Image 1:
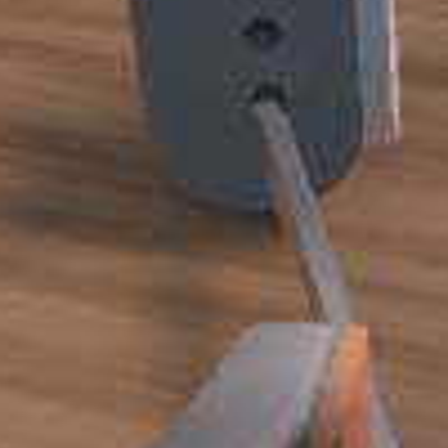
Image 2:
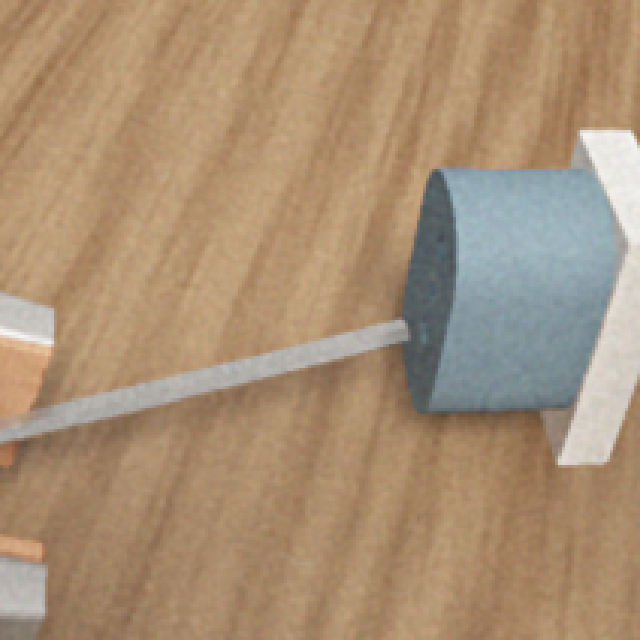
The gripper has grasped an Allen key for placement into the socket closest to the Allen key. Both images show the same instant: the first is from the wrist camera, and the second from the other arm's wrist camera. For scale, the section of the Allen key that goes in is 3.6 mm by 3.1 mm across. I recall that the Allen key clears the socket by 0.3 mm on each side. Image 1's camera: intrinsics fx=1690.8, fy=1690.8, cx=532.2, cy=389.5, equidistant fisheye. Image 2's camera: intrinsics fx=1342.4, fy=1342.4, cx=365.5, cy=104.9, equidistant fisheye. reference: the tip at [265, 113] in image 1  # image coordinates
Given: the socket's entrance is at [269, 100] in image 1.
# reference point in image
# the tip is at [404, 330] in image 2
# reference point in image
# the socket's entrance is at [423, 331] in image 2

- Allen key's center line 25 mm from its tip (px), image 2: [236, 374]
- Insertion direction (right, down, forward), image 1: [0.00, -0.63, 0.77]
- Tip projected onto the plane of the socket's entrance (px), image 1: [269, 100]
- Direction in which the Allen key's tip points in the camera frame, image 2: [0.90, -0.17, 0.40]
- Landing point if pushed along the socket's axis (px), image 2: [423, 330]
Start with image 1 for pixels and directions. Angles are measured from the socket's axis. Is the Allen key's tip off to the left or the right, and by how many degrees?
The left, 17°
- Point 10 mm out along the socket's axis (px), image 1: [256, 152]
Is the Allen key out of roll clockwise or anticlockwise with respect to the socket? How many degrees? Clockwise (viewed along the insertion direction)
Unclear from this view: somewhere between 30° clockwise and 5° anticlockwise. A closer look or another angle would help.
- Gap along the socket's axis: 2.8 mm
